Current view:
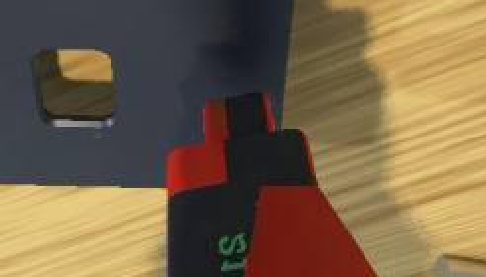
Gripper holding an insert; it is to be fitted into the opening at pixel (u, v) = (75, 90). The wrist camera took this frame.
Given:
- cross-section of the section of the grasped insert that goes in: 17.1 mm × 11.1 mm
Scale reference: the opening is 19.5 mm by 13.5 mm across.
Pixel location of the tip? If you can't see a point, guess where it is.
[243, 131]
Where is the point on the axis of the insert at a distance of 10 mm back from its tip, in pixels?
[248, 180]
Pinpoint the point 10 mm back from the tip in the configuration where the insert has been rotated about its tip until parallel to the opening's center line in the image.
[245, 186]
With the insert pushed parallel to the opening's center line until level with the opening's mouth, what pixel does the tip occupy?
[241, 94]
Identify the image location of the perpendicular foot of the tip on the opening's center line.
[68, 126]
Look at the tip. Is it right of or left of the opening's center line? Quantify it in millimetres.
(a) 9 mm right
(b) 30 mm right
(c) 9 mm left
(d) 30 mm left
b
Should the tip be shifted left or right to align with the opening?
left
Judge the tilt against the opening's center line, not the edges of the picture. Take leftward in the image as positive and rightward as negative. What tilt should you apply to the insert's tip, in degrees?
-2.0°
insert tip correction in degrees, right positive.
2.0
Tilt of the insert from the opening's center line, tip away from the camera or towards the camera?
away
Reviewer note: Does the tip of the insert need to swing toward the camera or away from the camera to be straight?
The tip needs to swing 9.1° toward the camera.
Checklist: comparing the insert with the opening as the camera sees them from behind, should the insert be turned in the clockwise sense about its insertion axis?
Yes
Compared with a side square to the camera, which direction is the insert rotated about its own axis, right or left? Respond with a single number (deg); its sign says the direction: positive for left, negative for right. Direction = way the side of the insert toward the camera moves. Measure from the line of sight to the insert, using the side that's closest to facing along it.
5.7
